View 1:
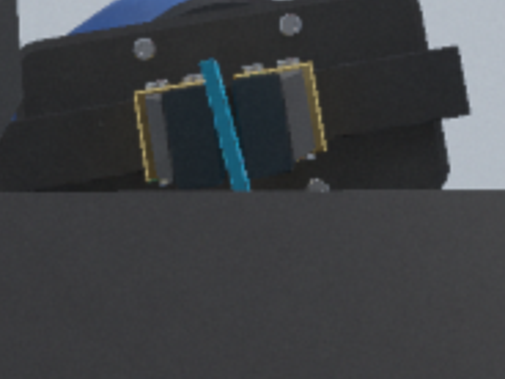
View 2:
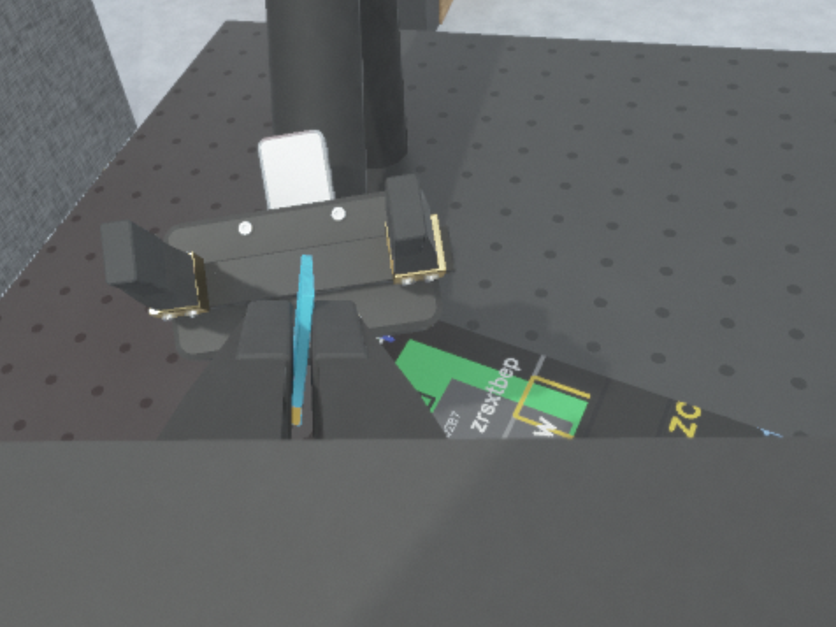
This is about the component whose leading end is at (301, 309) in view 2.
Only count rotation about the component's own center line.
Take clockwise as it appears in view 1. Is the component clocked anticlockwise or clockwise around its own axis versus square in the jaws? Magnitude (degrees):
anticlockwise, 5.9°
